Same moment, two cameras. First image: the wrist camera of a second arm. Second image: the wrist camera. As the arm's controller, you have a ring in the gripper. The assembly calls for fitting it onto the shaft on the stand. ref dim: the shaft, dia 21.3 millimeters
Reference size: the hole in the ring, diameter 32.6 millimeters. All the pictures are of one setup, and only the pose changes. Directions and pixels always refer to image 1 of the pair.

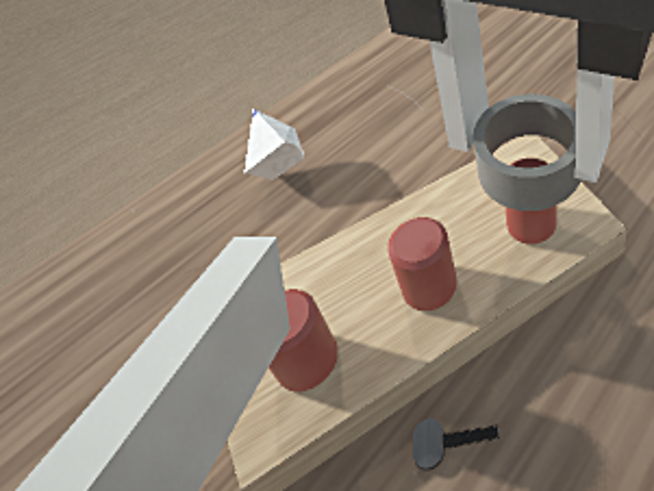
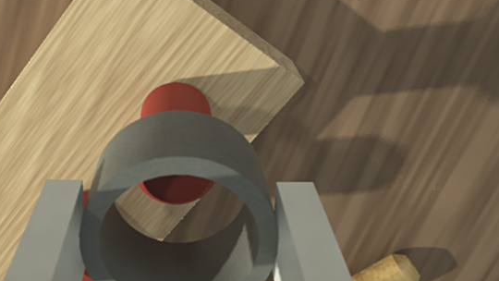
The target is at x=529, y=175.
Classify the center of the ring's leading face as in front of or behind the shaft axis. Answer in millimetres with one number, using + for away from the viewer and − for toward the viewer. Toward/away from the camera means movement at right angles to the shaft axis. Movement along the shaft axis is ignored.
-0.3
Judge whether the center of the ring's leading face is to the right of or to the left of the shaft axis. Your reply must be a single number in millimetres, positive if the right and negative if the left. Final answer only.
0.8
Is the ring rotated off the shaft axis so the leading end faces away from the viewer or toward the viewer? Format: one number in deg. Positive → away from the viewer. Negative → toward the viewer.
-0.2

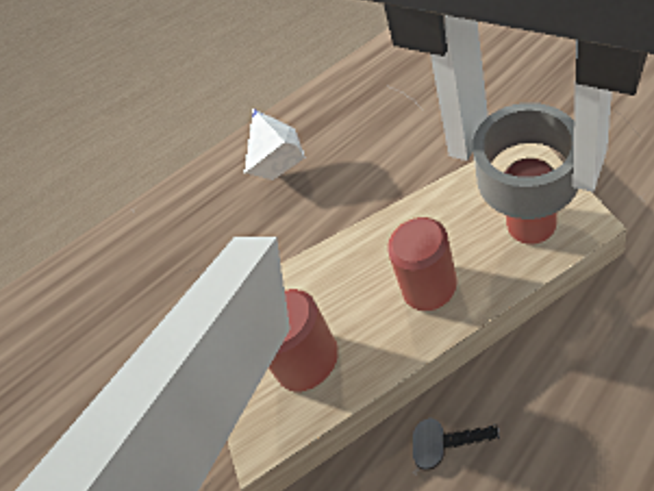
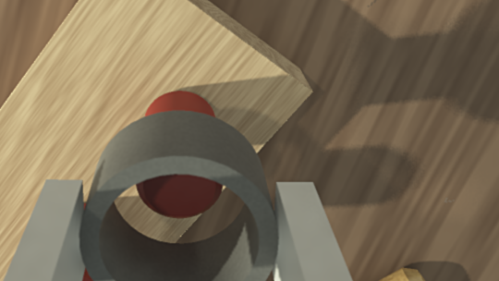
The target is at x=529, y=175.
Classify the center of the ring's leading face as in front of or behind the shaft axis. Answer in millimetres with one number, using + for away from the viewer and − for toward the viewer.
0.0
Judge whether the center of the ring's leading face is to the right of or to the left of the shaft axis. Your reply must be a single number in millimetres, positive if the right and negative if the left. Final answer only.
0.0
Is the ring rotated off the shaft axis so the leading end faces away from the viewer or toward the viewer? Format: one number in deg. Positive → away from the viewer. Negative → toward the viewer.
0.0

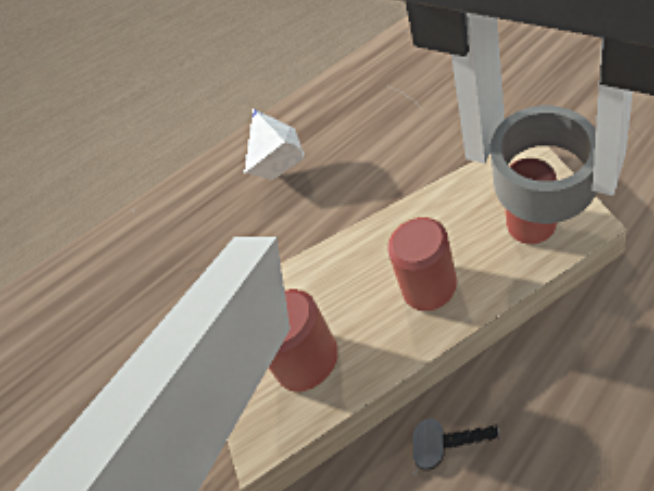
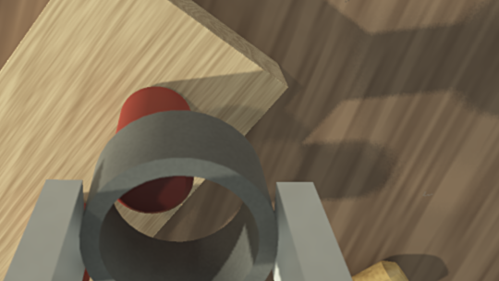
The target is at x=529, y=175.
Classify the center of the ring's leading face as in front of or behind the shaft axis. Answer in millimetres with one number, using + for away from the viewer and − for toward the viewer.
-2.6
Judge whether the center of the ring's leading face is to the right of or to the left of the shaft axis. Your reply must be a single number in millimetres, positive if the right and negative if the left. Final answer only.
6.4
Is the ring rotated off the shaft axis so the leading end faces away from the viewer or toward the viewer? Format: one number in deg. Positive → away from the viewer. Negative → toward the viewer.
0.5

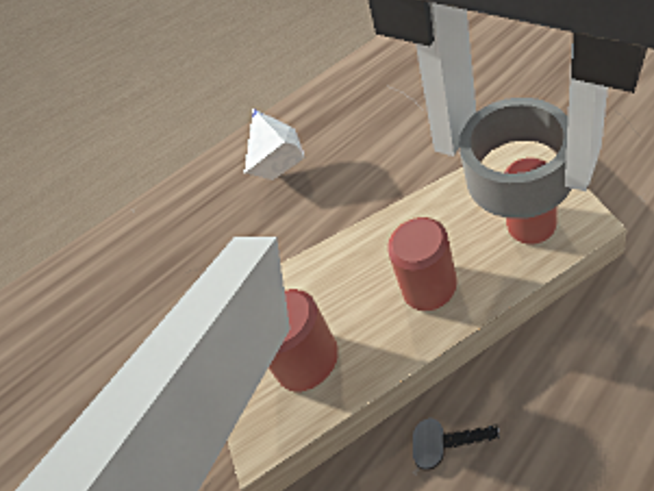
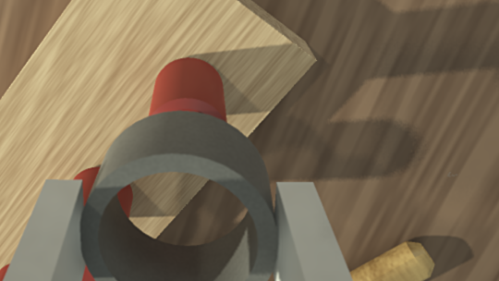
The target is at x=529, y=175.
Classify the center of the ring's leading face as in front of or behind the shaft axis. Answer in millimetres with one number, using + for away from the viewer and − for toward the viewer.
-6.5
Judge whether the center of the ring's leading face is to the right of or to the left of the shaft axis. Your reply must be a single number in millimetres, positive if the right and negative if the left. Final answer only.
-3.1
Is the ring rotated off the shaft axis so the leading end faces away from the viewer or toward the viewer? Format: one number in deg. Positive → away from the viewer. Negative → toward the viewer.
-1.5

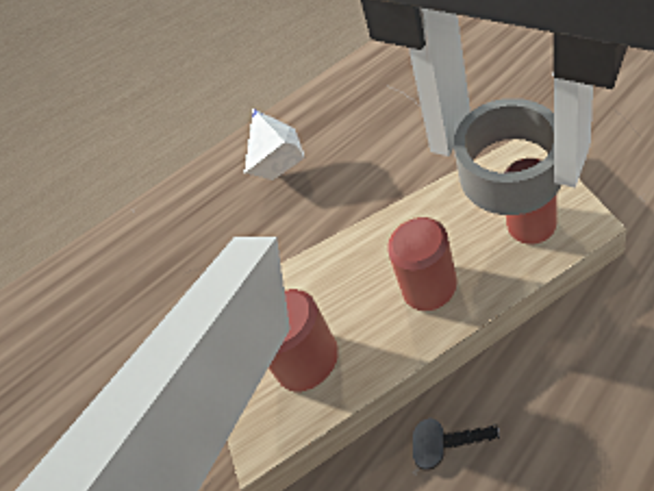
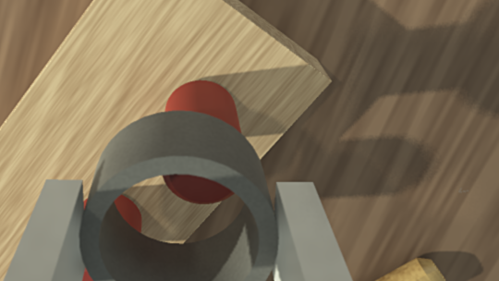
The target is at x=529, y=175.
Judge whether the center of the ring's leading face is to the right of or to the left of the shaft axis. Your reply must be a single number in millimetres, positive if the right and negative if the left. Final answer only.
-6.5
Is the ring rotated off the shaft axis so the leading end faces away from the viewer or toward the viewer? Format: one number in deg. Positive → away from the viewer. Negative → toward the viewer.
0.0

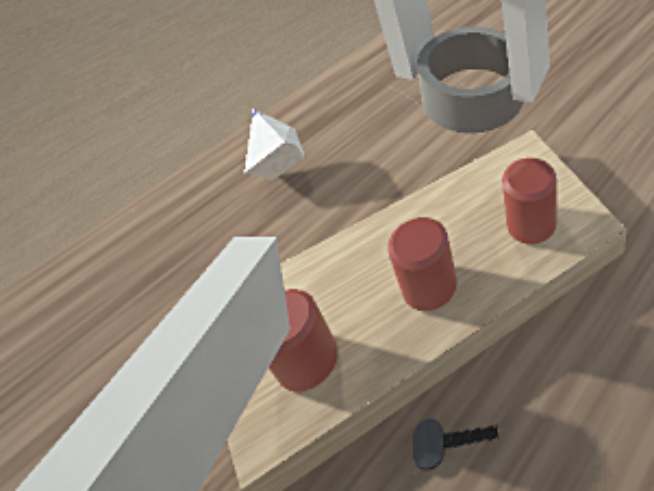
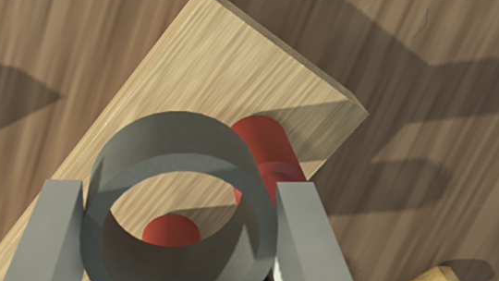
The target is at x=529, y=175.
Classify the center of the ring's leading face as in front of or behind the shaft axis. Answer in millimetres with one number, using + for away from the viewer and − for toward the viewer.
27.1
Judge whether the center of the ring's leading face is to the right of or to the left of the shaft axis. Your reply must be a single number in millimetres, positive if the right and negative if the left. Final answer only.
-18.8
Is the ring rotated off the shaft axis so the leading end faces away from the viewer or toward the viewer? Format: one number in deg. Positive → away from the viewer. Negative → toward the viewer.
0.1
